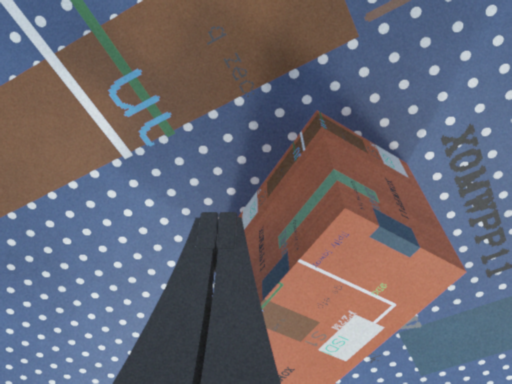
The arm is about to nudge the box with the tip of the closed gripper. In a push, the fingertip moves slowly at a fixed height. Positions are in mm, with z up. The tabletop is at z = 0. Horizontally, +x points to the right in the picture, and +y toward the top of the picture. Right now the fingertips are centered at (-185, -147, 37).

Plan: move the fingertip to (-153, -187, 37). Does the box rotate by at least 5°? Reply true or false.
true
